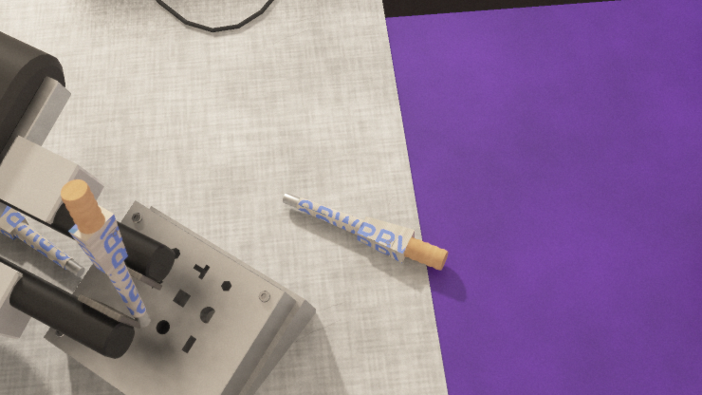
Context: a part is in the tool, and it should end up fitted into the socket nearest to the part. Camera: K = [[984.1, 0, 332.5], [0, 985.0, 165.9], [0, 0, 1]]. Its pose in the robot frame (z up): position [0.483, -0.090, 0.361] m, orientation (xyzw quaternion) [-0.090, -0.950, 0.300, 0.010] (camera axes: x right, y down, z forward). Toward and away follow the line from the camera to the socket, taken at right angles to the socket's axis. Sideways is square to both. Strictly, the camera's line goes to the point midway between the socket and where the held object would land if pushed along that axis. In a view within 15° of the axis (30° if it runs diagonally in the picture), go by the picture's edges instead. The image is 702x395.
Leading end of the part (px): (144, 321)
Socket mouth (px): (162, 327)
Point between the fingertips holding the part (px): (141, 302)
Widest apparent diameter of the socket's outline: 15 px
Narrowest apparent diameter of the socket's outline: 13 px
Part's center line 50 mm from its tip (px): (99, 238)
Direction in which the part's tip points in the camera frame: [0.14, 0.65, 0.74]
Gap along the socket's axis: 17.1 mm
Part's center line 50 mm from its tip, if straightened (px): (82, 292)
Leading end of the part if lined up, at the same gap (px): (145, 318)
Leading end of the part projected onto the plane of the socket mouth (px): (161, 330)

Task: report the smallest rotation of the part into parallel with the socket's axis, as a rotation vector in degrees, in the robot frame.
[-20, 8, 3]

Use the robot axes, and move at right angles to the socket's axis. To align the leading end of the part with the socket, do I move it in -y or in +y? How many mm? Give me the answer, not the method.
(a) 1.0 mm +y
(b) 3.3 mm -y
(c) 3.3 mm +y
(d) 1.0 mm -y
d

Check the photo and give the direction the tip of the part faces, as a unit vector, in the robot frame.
[-0.09, 0.13, -0.99]

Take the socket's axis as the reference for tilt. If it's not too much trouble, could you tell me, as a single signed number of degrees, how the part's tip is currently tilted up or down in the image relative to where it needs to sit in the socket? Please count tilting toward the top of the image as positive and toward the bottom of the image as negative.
-21°

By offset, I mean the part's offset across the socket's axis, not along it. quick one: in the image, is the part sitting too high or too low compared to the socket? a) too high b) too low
b

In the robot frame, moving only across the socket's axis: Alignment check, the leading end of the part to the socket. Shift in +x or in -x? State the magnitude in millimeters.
-x, 0.6 mm
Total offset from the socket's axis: 1.2 mm
